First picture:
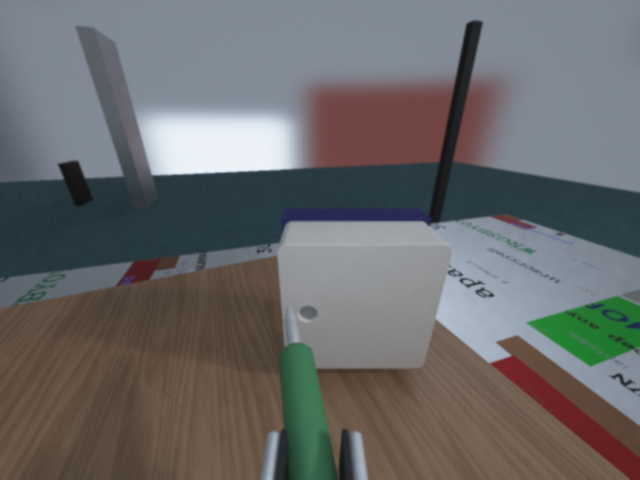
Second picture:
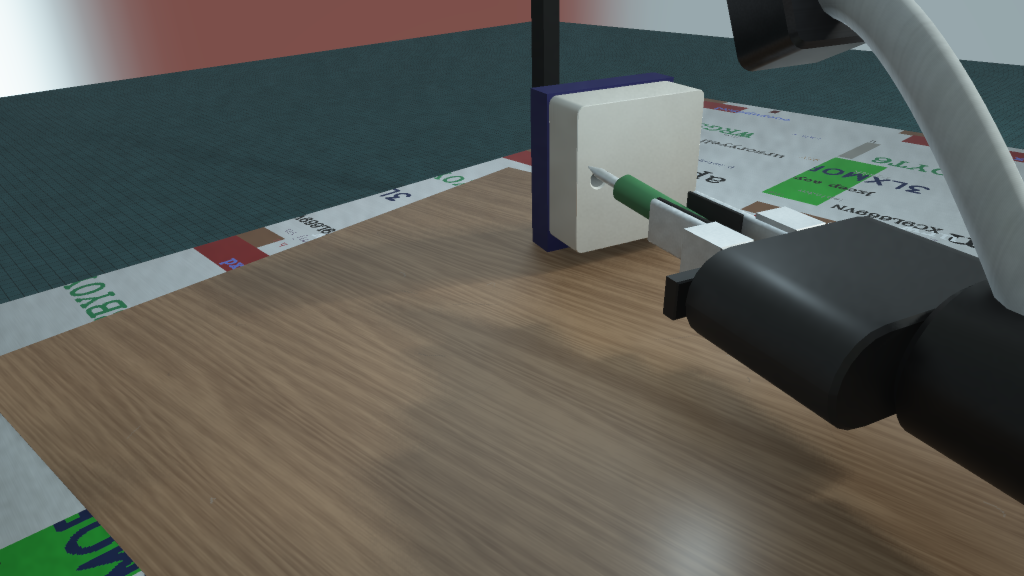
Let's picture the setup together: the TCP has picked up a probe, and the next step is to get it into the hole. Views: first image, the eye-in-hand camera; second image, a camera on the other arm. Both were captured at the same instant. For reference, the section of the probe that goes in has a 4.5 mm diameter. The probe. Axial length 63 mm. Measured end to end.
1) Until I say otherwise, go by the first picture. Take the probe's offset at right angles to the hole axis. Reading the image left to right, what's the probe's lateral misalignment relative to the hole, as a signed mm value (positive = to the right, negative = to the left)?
-8.3 mm
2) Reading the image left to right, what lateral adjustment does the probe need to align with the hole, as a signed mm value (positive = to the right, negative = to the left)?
+8.3 mm
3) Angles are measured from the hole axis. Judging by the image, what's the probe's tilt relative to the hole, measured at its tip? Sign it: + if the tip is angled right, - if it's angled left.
-13°
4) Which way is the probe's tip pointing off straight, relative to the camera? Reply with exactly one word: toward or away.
toward
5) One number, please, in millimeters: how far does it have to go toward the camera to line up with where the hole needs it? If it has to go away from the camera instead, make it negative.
-6.9 mm
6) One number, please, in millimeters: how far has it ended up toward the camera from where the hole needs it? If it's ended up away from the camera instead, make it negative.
+6.9 mm
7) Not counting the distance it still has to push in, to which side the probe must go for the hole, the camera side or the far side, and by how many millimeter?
To the far side, 6.9 mm.
